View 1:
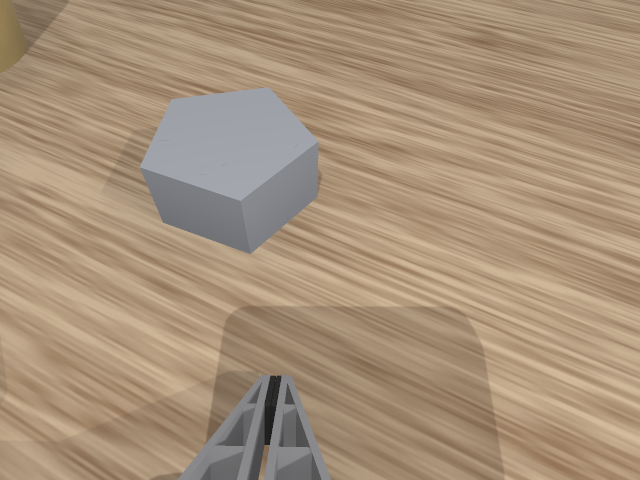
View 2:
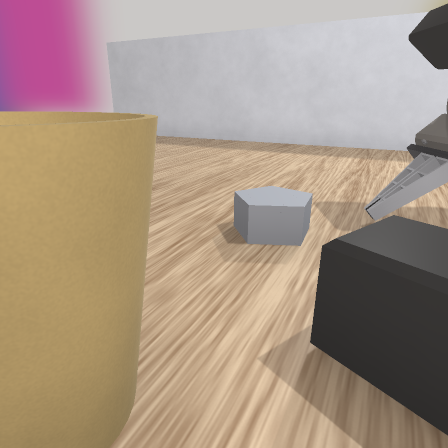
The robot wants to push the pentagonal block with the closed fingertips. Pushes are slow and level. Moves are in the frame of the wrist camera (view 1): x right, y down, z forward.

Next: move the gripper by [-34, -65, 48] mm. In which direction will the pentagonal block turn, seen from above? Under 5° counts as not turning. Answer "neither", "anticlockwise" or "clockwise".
clockwise
